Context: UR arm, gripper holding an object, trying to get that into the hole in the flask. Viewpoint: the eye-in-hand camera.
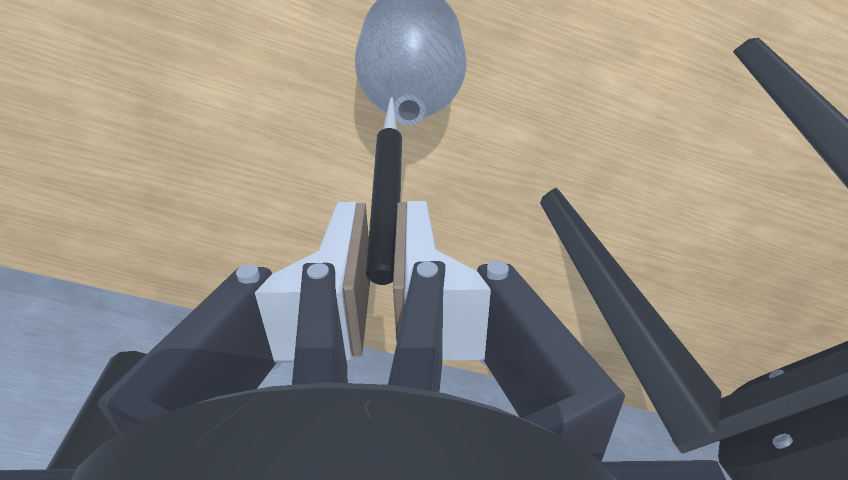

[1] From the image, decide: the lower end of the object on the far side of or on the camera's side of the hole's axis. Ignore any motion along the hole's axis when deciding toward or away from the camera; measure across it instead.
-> Camera's side

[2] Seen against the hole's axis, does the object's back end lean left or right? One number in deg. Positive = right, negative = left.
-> 1

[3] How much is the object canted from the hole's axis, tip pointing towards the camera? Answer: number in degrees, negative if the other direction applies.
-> 11

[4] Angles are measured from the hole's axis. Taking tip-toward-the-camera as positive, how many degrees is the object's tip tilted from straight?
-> 11 degrees

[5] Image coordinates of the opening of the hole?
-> [409, 110]

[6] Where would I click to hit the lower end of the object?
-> [391, 98]

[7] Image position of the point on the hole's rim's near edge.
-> [409, 100]

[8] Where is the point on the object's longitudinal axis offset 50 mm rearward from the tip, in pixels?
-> [386, 196]

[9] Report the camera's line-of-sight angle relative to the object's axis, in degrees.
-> 34°

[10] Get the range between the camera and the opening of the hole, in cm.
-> 20.4 cm

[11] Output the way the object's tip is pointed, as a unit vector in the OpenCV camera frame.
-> [-0.01, -0.76, 0.65]

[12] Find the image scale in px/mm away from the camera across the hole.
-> 2.5

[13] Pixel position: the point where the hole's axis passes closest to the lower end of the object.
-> [409, 116]

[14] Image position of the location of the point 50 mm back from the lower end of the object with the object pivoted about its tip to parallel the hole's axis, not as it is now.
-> [384, 168]

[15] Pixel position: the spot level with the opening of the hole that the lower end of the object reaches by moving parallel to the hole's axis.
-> [392, 92]
